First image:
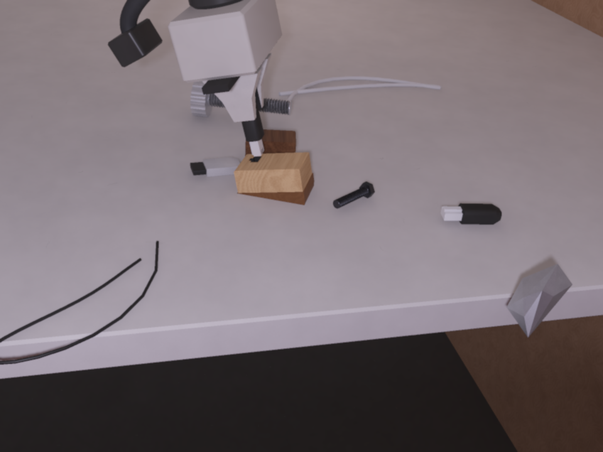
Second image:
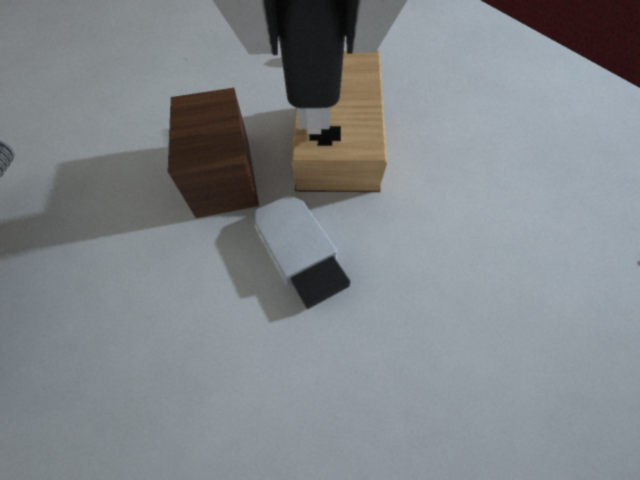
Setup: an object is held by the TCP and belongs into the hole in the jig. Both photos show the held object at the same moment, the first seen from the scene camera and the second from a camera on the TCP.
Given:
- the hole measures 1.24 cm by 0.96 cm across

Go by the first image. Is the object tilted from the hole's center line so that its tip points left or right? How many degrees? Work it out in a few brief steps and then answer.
Tip at (259, 153)
30 mm back along its center line: (251, 121)
If it were straight, that would be at (253, 121)
The difference has a component of 1.8 px left
At about 1.17 px/mm, that's 1.8 / 1.17 = 1.5 mm
Its back end leans asin(1.5 / 30) = 3° that way, so its tip points right
Answer: right, 3°

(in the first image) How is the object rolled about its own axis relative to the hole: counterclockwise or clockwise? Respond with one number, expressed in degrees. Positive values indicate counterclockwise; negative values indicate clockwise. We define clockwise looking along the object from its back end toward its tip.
3

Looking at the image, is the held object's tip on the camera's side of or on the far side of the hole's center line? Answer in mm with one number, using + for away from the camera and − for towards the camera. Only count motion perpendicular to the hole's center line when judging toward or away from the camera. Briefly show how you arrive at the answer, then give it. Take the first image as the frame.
The first image: tip at (259, 153), hole at (256, 159)
The second image: tip at (314, 122), hole at (324, 133)
Let g be the gap along the axis, d the offset away from the first image's camera, and s the offset to the right in the first image
s ≈ 3.6 mm
In the first image it looks 4.5 mm out along the axis: 0.92 g + 0.38 d = 4.5
In the second image it looks -4.1 mm across the axis (right is positive): -0.94 d - 0.33 s = -4.1
Solving: g = 3.6 mm, d = 3.1 mm
Answer: 3.1

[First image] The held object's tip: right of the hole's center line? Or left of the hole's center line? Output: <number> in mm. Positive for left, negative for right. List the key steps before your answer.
Tip at (259, 153), hole at (256, 159)
Gap along the axis ≈ 3.6 mm
Pushed straight in, it lands at (259, 157)
Its miss has a component of 4.1 px right
Scale that way ≈ 1.14 px/mm
Offset = 4.1 / 1.14 = 3.6 mm
Answer: -3.6
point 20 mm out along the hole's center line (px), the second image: (324, 91)
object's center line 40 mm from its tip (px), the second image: (311, 16)
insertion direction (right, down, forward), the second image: [0.02, 0.35, 0.94]
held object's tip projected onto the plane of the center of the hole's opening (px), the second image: (314, 128)
